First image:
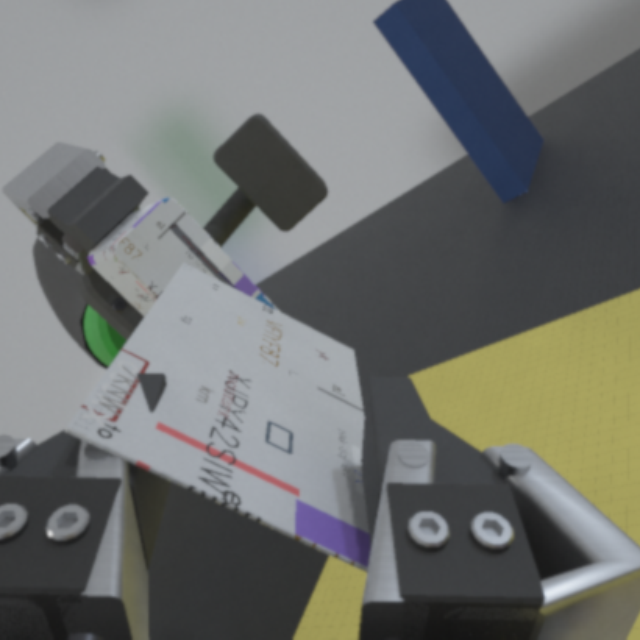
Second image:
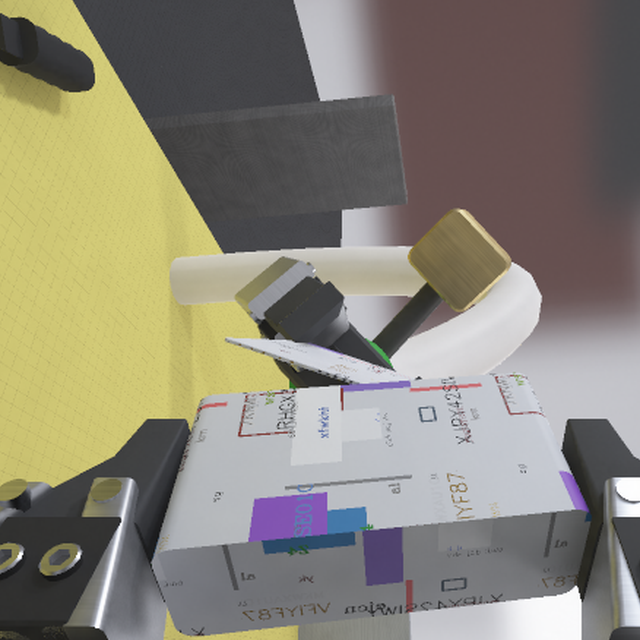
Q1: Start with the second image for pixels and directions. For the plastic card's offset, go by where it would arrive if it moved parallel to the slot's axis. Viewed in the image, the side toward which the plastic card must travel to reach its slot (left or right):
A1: Right
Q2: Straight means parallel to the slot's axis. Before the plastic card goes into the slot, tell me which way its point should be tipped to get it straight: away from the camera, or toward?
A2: Away
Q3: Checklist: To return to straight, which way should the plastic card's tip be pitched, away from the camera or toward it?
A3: The tip should be pitched 34° away from the camera.
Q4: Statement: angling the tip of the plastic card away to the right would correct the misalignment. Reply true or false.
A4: true
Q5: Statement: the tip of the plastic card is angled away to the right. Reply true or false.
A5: false
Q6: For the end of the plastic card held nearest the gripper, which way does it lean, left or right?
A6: right
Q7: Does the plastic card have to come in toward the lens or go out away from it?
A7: out
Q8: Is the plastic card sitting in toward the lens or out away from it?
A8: in
